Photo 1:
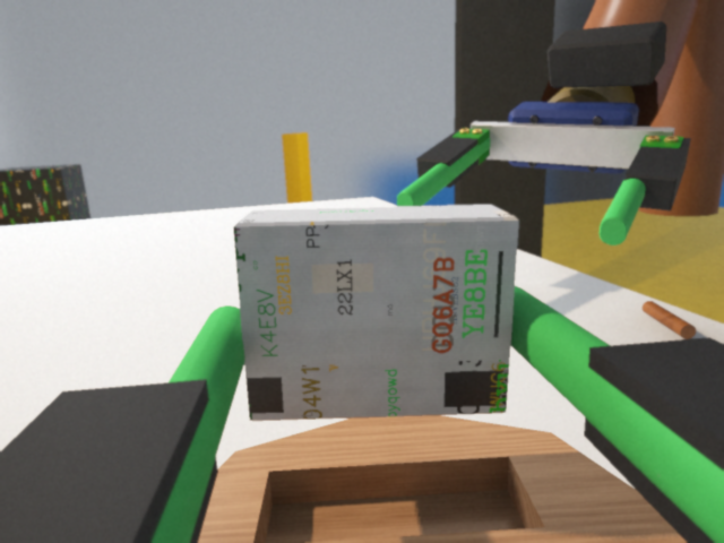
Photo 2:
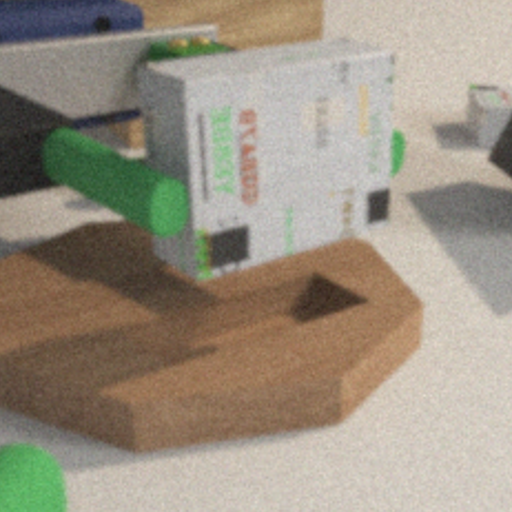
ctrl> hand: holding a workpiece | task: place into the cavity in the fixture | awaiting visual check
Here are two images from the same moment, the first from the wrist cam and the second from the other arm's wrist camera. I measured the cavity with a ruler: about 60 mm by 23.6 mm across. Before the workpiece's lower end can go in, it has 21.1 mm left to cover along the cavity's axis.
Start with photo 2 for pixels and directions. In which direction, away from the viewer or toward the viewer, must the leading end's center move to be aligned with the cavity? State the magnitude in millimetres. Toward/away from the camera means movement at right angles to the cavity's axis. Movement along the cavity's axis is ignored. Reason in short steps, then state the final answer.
Photo 2: leading end at (277, 241), cavity at (250, 314)
Photo 1: leading end at (376, 397), cavity at (394, 496)
Let g be the gap along the axis, d the offset away from photo 2's camera, and s the offset to the right in photo 2
s ≈ 6.7 mm
In photo 2 it looks 17.1 mm out along the axis: 0.9 g + 0.43 d - 0.01 s = 17.1
In photo 1 it looks 20.8 mm out along the axis: 0.77 g - 0.55 d + 0.33 s = 20.8
Solving: g = 21.1 mm, d = -4.3 mm
=> Away, 4.3 mm
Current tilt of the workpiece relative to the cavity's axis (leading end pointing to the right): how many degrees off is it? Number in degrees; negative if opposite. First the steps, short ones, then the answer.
Leading end at (277, 241)
30 mm back along its center line: (273, 115)
If it were straight, that would be at (276, 114)
The difference has a component of 2.8 px to the left
At about 4.55 px/mm, that's 2.8 / 4.55 = 0.6 mm
Its top leans asin(0.6 / 30) = 1° that way, so its leading end points to the right
=> 1
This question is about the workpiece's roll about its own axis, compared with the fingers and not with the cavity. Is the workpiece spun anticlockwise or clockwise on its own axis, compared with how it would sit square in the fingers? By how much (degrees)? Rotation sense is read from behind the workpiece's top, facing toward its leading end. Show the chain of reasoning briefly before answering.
Across its leading end, its midline runs from (178, 269) to (363, 217)
Square in the fingers, that would run from (183, 272) to (357, 215)
So it's rolled about 4° clockwise
=> Clockwise, 4°
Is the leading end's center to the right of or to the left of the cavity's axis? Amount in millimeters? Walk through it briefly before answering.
Leading end at (277, 241), cavity at (250, 314)
Gap along the axis ≈ 21.1 mm
Pushed straight in, it lands at (277, 322)
Its miss has a component of 27.1 px to the right
Scale that way ≈ 4.07 px/mm
Offset = 27.1 / 4.07 = 6.7 mm
=> Right, 6.7 mm
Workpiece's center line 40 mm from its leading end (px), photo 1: (374, 225)
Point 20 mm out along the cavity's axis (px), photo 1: (391, 418)
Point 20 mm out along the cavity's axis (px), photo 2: (248, 239)
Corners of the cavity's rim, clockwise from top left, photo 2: (117, 329), (315, 272), (371, 301), (169, 366)
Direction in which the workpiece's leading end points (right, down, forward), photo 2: [-0.04, 0.87, 0.49]
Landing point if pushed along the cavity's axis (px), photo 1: (379, 475)
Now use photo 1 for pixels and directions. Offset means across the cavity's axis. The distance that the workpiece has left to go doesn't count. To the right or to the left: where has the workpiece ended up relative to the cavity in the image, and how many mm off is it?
To the left, 3.3 mm
